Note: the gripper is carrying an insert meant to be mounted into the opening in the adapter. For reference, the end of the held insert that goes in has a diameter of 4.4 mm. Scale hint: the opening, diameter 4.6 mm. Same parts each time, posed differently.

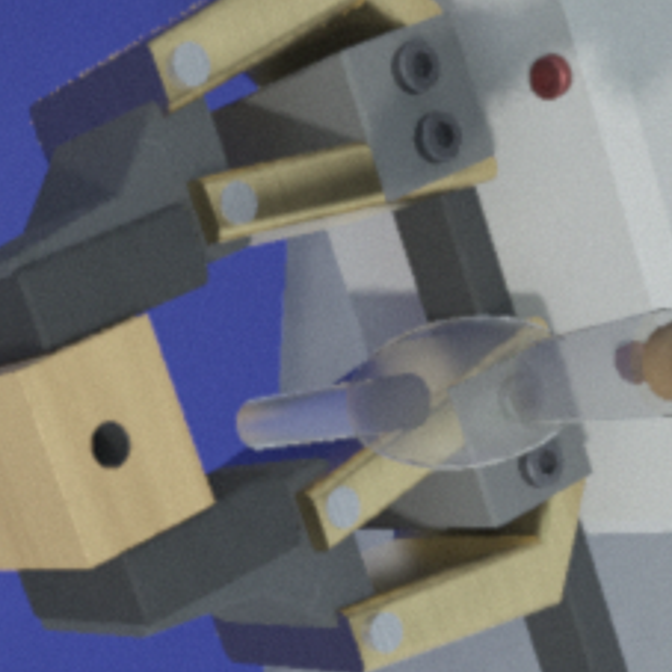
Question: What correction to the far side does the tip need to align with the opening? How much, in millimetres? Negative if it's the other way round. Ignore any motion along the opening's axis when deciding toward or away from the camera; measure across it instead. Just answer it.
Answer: 0.0
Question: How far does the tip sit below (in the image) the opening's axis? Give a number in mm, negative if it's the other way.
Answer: 0.0
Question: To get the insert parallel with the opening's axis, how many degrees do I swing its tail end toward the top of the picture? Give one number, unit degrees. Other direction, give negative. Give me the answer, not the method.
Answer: 0.0
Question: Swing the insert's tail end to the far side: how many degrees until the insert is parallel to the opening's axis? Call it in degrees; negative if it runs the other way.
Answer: 0.0
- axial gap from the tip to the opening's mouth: 22.6 mm

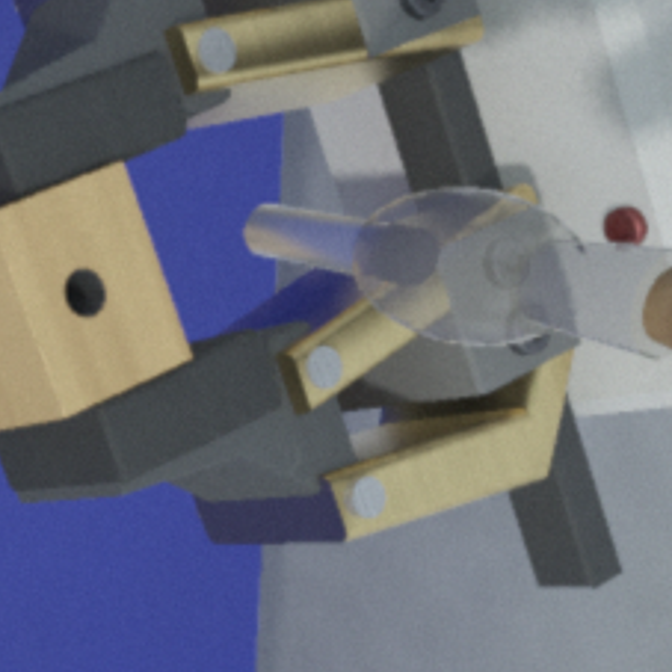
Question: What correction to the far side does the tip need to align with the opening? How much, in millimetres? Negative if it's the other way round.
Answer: -3.9
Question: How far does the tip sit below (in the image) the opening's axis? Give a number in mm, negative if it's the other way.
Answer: -0.6
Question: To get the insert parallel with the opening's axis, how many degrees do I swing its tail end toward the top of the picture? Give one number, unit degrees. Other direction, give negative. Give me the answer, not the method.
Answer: 17.8
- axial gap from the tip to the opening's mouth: 22.8 mm
